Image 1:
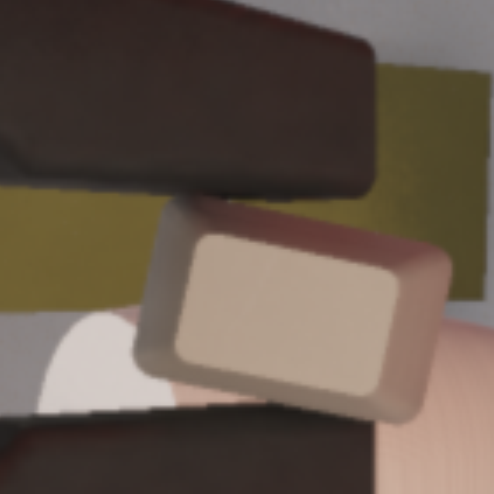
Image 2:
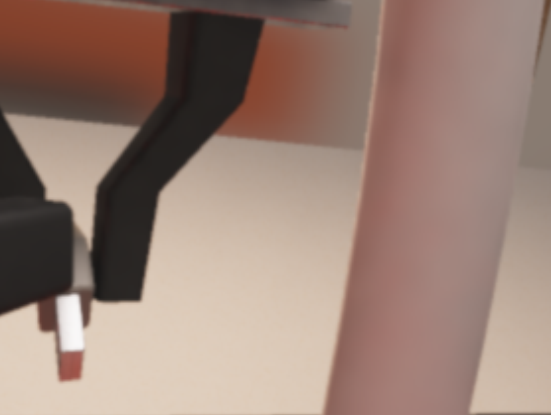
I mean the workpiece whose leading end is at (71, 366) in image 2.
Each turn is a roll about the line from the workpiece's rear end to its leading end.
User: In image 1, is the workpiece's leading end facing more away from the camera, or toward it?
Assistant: Away
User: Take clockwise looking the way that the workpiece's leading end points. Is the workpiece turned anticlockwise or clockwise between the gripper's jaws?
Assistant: Clockwise
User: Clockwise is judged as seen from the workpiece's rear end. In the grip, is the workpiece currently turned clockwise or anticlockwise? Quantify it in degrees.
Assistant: Clockwise, 12°
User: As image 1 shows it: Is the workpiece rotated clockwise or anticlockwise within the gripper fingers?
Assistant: Clockwise
